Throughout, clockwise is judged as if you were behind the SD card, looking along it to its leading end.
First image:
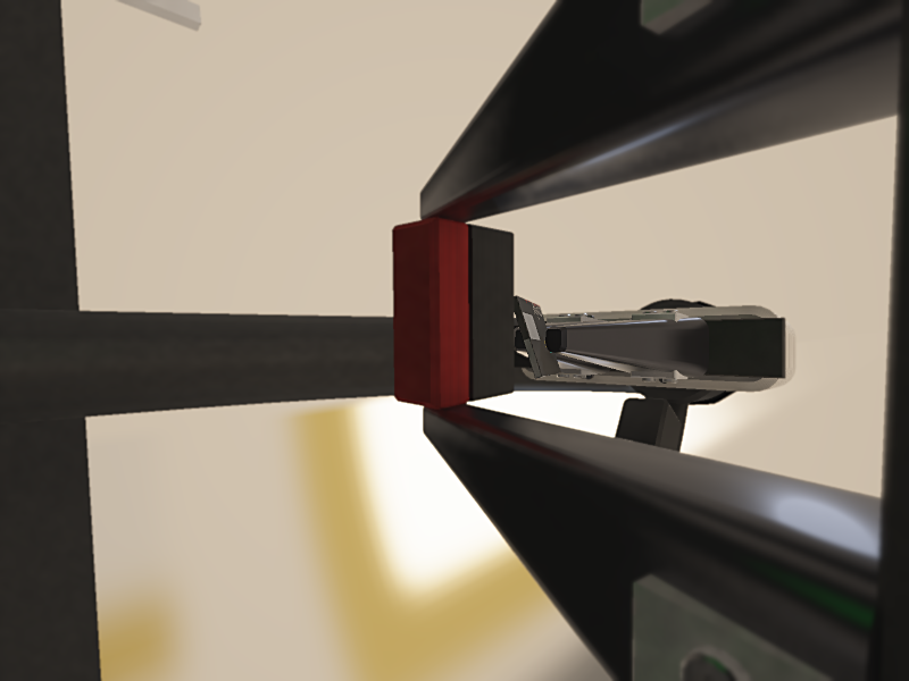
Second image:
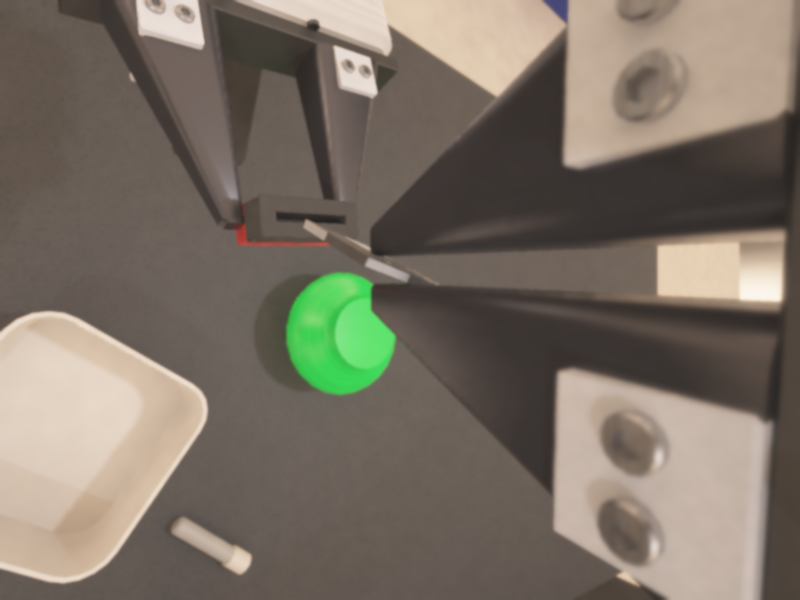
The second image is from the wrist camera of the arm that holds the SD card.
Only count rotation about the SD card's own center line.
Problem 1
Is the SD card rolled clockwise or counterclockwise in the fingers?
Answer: clockwise
